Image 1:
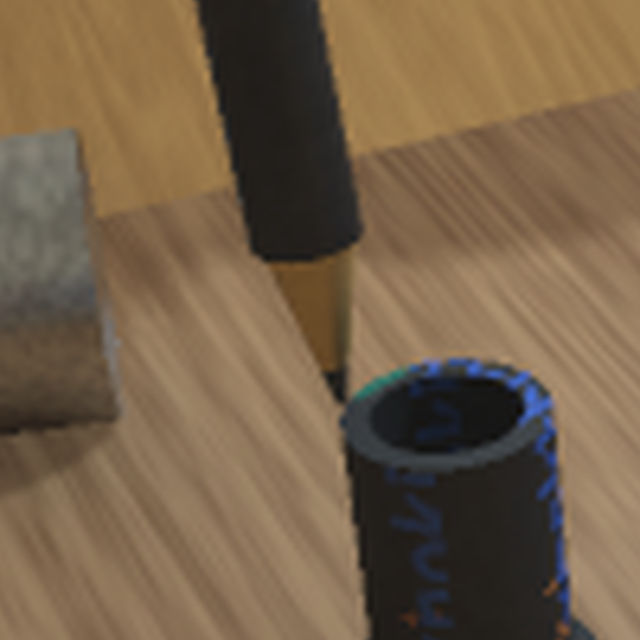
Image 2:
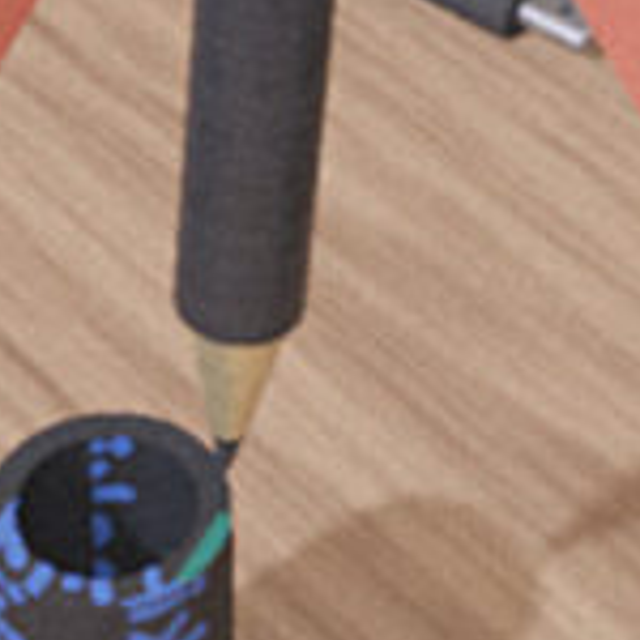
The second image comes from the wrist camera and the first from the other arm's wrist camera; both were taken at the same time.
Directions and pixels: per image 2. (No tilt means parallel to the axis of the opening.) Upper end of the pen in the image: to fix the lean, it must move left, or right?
left

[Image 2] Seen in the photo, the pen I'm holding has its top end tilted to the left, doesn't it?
No

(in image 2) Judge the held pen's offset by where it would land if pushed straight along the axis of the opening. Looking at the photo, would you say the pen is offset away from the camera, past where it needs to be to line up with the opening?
Yes

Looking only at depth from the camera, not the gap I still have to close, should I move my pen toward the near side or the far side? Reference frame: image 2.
Toward the near side.
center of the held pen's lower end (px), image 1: (342, 402)
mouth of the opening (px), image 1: (446, 413)
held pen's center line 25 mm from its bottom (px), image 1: (272, 75)
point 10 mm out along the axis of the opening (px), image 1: (432, 289)
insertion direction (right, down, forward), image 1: [0.05, 0.79, 0.61]
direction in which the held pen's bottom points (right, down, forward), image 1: [0.12, 0.80, 0.58]
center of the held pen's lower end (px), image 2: (225, 465)
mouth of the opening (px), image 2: (106, 505)
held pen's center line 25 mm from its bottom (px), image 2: (253, 136)
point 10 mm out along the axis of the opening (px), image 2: (101, 377)
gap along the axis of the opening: 1.2 mm
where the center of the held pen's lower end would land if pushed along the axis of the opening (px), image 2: (225, 480)
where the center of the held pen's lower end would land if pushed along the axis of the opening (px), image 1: (343, 416)

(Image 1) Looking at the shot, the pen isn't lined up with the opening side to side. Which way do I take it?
Right

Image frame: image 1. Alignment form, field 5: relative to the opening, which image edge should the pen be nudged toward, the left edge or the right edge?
Right edge
